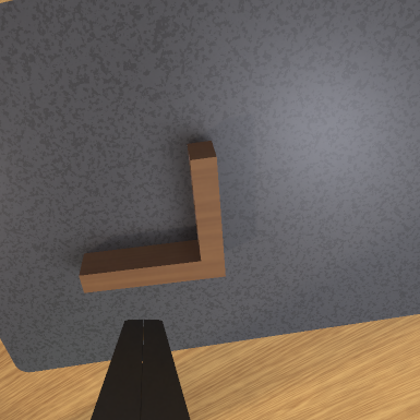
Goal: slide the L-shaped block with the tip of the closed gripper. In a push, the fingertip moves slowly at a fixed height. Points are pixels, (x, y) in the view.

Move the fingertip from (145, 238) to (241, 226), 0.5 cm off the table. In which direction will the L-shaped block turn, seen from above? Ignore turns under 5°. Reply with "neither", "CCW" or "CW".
neither
